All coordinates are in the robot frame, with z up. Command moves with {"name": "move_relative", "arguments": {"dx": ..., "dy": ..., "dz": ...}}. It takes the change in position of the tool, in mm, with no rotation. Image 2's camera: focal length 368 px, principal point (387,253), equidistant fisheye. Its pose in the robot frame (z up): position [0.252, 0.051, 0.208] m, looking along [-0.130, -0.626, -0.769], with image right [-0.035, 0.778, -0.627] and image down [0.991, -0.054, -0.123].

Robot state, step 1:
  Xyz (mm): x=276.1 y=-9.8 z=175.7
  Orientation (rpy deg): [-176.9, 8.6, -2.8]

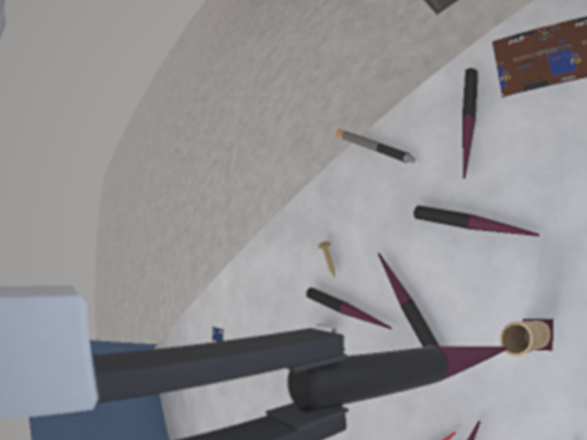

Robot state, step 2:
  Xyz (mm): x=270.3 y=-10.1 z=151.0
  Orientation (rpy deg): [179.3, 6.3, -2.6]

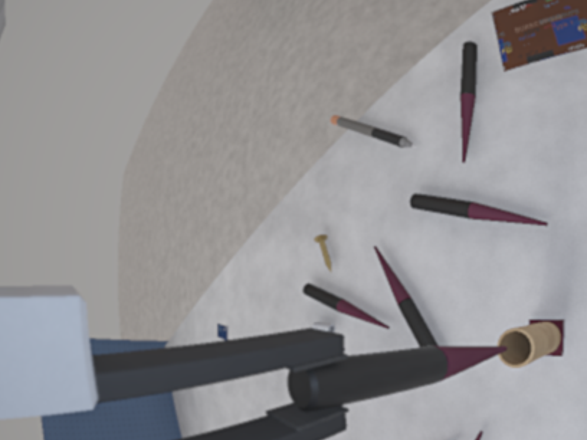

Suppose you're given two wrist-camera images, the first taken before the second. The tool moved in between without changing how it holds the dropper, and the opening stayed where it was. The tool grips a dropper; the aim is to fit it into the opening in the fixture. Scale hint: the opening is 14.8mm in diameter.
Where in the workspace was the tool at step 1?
x=276.1 y=-9.8 z=175.7
